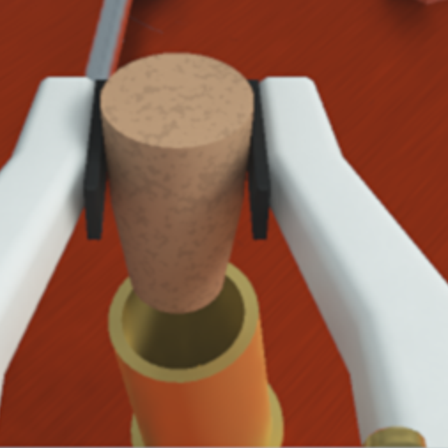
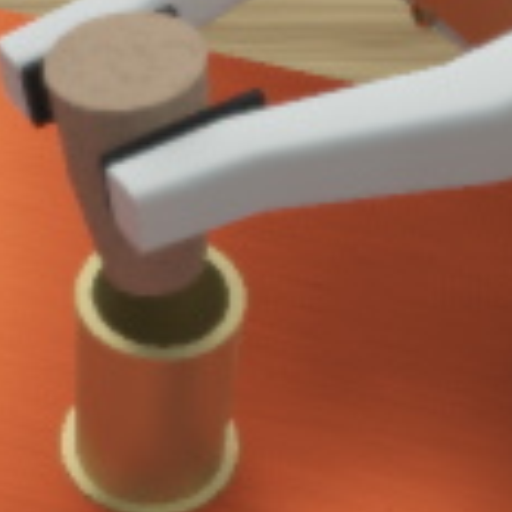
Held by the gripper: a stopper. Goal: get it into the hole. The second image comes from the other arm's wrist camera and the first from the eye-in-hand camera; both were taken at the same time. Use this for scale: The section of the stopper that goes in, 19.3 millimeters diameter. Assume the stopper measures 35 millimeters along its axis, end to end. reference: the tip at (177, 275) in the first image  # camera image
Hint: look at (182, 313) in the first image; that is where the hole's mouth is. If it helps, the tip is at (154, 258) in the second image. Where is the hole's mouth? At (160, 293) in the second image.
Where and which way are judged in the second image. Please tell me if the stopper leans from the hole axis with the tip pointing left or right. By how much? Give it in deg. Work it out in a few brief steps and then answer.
Tip at (154, 258)
30 mm back along its center line: (129, 91)
If it were straight, that would be at (163, 99)
The difference has a component of 34.8 px left
At about 7.96 px/mm, that's 34.8 / 7.96 = 4.4 mm
Its upper end leans asin(4.4 / 30) = 8° that way, so its tip points right
Answer: Right, 8 degrees

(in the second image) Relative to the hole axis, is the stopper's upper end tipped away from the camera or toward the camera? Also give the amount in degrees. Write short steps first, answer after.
If it were straight, the stopper would be seen about 42° from end-on
It's seen about 46° from end-on
Its upper end leans 46 - 42 = 4° away from the camera, so its tip points toward the camera
Answer: Away, 4 degrees

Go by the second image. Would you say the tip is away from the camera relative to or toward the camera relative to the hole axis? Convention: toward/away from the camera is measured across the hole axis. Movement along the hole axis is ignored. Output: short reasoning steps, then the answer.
The second image: tip at (154, 258), hole at (160, 293)
The first image: tip at (177, 275), hole at (182, 313)
Let g be the gap along the axis, d the offset away from the second image's camera, and s the offset to the right in the second image
s ≈ -1.3 mm
In the second image it looks 4.8 mm out along the axis: 0.66 g + 0.75 d = 4.8
In the first image it looks 5.8 mm out along the axis: 0.56 g - 0.55 d - 0.62 s = 5.8
Solving: g = 8.2 mm, d = -0.8 mm
Answer: Toward

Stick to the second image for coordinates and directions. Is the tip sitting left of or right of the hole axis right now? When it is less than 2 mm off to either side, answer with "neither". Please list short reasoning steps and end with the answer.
Tip at (154, 258), hole at (160, 293)
Gap along the axis ≈ 8.1 mm
Pushed straight in, it lands at (151, 296)
Its miss has a component of 8.9 px left
Scale that way ≈ 7.03 px/mm
Offset = 8.9 / 7.03 = 1.3 mm
Answer: neither
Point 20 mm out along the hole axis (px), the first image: (166, 235)
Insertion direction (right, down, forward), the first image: [0.12, 0.74, 0.66]
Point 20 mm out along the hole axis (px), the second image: (167, 196)
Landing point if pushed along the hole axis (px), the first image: (183, 305)

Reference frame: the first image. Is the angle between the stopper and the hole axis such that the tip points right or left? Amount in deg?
Left, 8 degrees

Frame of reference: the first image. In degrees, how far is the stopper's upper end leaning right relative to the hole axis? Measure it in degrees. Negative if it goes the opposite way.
8
